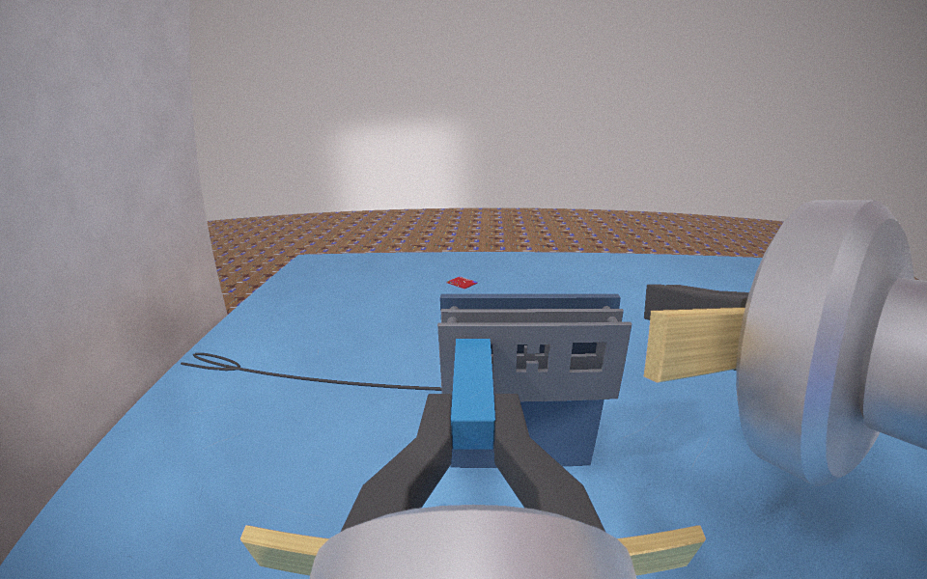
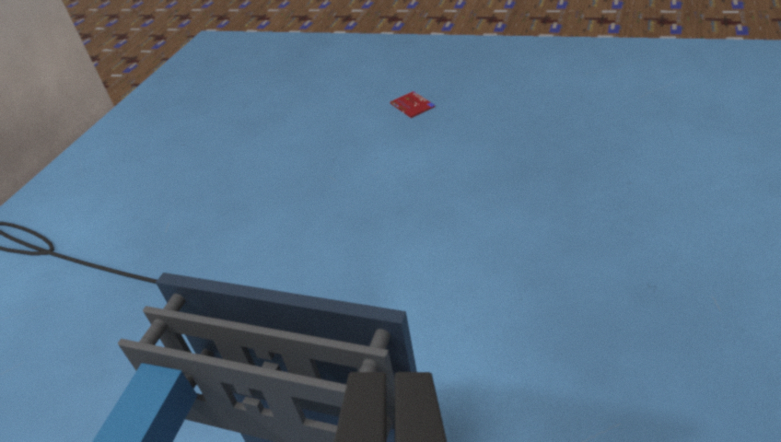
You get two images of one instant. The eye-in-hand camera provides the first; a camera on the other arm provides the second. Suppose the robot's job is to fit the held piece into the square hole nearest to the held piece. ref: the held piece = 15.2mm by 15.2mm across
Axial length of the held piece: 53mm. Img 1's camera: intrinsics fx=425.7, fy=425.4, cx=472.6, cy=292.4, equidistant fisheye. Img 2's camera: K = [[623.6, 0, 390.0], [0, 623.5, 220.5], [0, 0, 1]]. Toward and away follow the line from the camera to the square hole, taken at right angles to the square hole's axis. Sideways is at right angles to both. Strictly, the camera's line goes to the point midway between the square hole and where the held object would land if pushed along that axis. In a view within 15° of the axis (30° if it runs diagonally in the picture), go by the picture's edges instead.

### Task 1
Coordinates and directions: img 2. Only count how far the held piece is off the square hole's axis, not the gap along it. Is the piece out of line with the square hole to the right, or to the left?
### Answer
left
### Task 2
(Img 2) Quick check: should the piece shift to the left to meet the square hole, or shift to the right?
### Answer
It should shift to the right.
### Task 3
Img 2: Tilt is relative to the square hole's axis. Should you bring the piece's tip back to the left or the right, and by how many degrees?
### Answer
The right, 3°
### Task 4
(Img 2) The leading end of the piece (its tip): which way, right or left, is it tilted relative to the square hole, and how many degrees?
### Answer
Left, 3°
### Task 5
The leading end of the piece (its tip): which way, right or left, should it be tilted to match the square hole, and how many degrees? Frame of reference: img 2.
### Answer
Right, 3°
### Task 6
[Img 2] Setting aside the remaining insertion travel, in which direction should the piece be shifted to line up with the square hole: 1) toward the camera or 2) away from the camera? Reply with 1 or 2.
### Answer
2
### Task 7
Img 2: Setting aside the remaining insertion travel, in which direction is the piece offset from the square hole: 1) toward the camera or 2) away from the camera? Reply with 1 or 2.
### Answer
1
